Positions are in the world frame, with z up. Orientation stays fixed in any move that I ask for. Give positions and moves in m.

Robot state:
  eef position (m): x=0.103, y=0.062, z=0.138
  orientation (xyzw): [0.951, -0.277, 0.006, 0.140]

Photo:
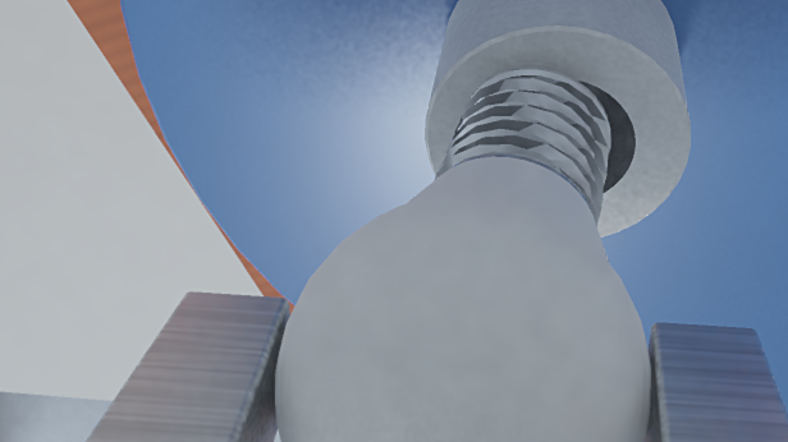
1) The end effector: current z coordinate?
0.138
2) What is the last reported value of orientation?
[0.951, -0.277, 0.006, 0.140]
